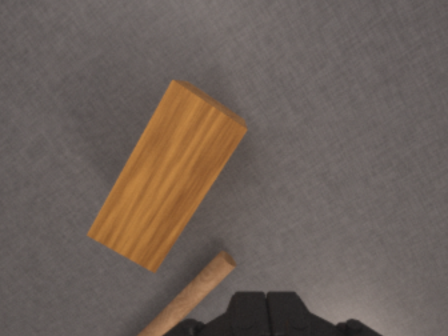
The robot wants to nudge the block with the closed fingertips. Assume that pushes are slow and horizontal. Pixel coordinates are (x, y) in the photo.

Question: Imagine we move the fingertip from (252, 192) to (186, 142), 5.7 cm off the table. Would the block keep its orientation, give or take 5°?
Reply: No
